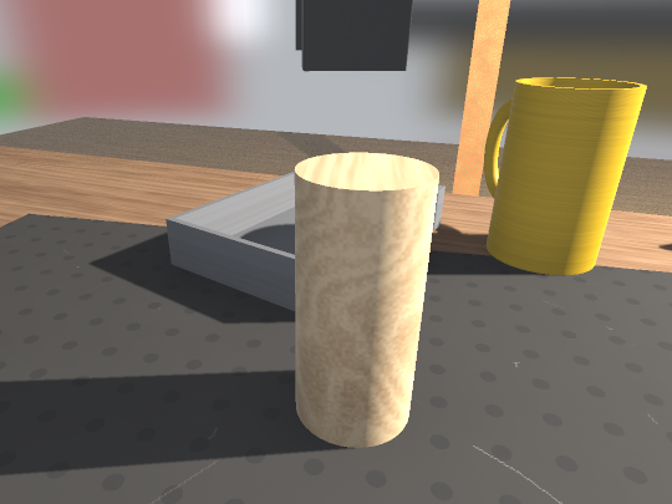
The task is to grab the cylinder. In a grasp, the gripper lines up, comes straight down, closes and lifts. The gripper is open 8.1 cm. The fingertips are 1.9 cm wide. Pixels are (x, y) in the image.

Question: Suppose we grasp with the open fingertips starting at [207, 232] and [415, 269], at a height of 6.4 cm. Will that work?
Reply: No
